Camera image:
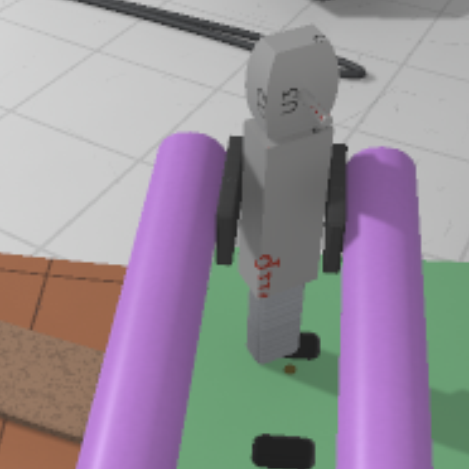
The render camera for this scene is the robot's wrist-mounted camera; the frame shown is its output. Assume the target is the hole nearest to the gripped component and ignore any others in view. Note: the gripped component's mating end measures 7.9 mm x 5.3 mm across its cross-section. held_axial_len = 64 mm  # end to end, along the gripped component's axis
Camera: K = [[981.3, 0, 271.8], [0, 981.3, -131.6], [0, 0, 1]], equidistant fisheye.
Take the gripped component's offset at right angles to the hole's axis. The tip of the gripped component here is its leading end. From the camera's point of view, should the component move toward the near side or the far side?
Toward the far side.
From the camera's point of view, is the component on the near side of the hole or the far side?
The near side.
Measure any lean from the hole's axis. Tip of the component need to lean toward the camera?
Yes
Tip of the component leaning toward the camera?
No
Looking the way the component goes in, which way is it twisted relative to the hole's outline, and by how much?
Counterclockwise, 32°
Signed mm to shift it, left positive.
-3.3 mm
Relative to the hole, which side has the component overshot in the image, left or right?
Left
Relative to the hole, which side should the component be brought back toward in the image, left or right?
Right
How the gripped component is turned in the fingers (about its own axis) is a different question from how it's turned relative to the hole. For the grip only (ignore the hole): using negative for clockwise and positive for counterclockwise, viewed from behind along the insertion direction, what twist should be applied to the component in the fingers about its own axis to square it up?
-32°
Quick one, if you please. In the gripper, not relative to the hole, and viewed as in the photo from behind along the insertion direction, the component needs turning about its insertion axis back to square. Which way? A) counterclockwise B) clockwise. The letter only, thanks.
B
